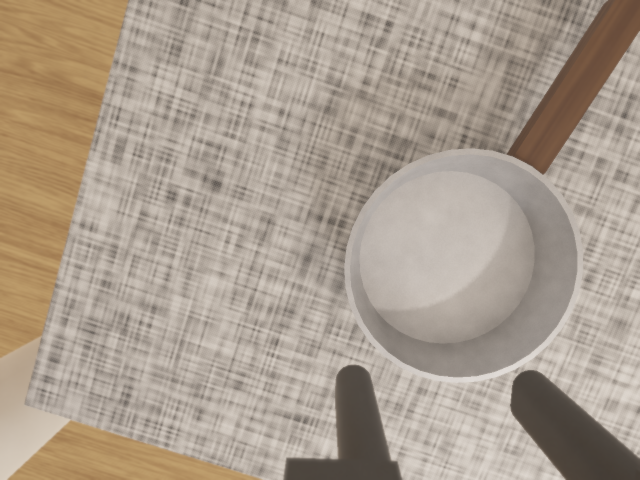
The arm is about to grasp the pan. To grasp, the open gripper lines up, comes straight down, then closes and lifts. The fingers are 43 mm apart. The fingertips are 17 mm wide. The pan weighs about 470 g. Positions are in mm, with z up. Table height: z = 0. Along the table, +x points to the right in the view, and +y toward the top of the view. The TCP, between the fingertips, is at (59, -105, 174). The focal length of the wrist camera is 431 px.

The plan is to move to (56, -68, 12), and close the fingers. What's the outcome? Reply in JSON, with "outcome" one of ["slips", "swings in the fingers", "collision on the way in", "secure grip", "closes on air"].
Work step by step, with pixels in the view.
Open fingertips: (341, 222) and (405, 224)
Their height above the table: 12 mm
Way in: clear.
The fingers overlap it by 28 mm from their tips.
Width at the pads: 14 mm
Once gripped, the pads press on it about 20° from head-on.
Weight: about 470 g
Center of mass: (457, 251), 70 mm horizontally from the middle of where it's gripped
That's more twist than the pads can resist.
Answer: {"outcome": "swings in the fingers"}
